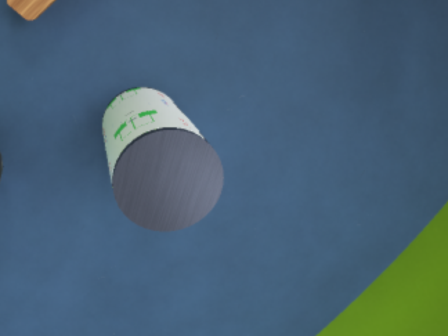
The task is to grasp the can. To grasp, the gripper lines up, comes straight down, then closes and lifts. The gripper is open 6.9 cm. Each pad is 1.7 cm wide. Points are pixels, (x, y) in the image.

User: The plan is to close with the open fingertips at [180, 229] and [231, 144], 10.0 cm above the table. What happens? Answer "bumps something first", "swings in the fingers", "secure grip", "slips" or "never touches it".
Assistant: slips
